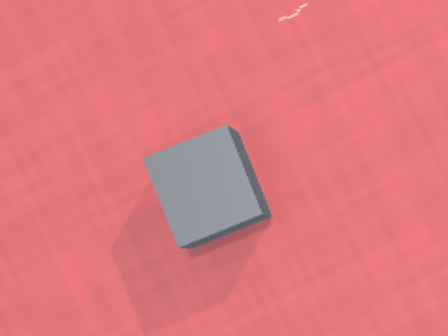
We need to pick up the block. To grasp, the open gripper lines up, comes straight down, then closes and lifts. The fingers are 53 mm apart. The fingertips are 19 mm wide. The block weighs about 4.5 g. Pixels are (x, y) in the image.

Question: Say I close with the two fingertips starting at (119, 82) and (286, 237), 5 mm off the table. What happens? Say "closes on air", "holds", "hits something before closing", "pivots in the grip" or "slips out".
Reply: holds
